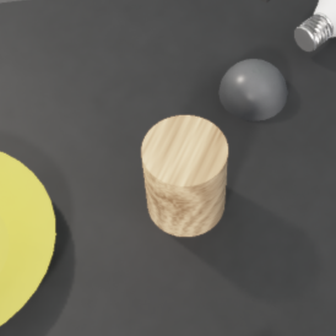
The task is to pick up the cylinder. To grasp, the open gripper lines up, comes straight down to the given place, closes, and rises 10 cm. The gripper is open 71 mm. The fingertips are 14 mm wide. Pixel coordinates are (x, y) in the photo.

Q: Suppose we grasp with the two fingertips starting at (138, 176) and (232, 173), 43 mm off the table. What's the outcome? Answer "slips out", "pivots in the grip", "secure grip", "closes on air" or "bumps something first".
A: secure grip
